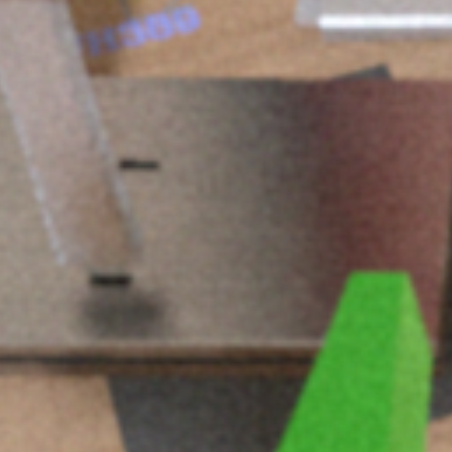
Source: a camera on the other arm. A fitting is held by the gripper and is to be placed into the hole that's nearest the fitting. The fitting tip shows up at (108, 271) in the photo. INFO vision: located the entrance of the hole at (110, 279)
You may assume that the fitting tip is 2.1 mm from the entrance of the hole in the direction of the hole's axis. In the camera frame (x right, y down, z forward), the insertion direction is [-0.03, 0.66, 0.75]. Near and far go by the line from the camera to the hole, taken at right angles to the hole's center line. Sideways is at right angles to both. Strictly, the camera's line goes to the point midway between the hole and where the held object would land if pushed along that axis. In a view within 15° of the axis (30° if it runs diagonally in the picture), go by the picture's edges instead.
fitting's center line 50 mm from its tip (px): (30, 36)
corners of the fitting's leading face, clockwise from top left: (89, 267), (129, 267), (127, 276), (87, 275)
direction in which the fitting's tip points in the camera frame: [-0.03, 0.66, 0.75]
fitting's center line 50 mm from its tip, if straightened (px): (30, 37)
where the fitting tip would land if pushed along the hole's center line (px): (111, 279)

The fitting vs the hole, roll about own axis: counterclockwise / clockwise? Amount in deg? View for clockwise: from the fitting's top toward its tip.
Can't tell exactly from this view: somewhere between 18° clockwise and 10° counterclockwise. A closer look or another angle would help.

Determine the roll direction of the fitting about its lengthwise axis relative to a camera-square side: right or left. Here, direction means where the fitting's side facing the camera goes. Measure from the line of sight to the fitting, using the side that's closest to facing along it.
left

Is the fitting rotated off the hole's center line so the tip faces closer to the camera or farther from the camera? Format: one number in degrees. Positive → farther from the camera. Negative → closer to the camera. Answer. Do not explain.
0
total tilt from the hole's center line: 0°
